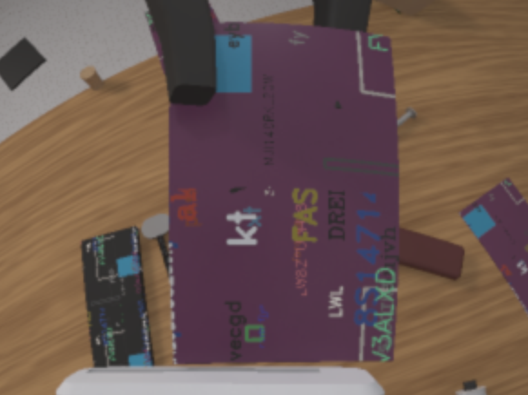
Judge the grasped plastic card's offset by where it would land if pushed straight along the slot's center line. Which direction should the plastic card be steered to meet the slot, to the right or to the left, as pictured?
It should be steered to the left.

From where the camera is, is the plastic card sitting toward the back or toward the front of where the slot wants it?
back
